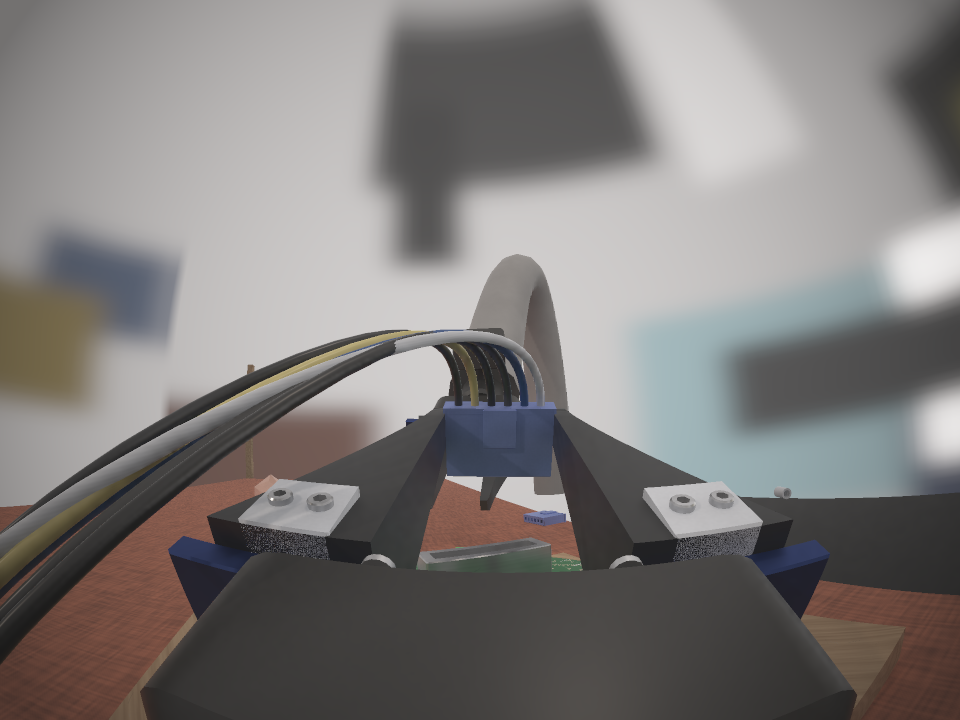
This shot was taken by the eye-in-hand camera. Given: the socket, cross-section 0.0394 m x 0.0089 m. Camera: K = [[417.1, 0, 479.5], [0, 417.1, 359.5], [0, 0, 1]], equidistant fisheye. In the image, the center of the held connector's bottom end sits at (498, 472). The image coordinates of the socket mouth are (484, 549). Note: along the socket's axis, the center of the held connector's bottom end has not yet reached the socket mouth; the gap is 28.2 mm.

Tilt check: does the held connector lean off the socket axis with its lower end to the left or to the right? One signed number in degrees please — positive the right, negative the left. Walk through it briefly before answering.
Lower end at (498, 472)
20 mm back along its center line: (499, 423)
If it were straight, that would be at (495, 420)
The difference has a component of 2.9 px to the right
At about 2.65 px/mm, that's 2.9 / 2.65 = 1.1 mm
Its back end leans asin(1.1 / 20) = 3° that way, so its lower end points to the left
=> -3
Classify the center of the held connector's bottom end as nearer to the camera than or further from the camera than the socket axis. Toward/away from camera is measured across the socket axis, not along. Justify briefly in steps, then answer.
Lower end at (498, 472), socket at (484, 549)
Gap along the axis ≈ 28.2 mm
Pushed straight in, it lands at (502, 543)
Its miss has a component of 5.2 px further from the camera
Scale that way ≈ 0.6 px/mm
Offset = 5.2 / 0.6 = 8.7 mm
=> Further
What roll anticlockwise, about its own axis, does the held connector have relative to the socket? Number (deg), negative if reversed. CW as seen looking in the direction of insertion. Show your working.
Across its lower end, its midline runs from (448, 471) to (549, 472)
Matched to the socket, that would run from (450, 480) to (543, 464)
So it's rolled about 23° clockwise
=> -23
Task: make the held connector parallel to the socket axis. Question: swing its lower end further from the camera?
No
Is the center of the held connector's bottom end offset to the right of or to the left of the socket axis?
Right
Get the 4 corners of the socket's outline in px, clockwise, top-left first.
(428, 553), (527, 540), (537, 544), (435, 558)
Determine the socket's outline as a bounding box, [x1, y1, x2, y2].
[428, 540, 537, 558]
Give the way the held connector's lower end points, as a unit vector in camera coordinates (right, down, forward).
[0.00, 0.98, 0.18]
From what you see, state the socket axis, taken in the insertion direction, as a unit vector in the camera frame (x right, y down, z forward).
[0.06, 0.98, -0.21]
